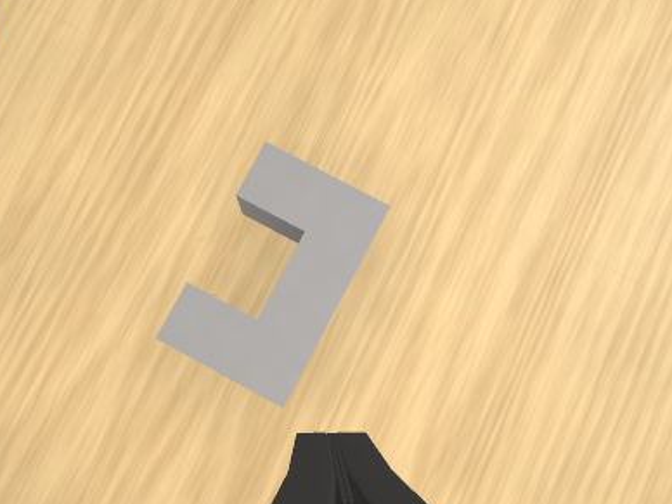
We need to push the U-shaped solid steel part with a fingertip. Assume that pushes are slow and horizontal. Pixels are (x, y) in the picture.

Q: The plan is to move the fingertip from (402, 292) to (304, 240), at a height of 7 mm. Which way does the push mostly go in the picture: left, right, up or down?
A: left

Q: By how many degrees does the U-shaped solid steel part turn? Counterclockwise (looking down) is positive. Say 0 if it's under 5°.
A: 31
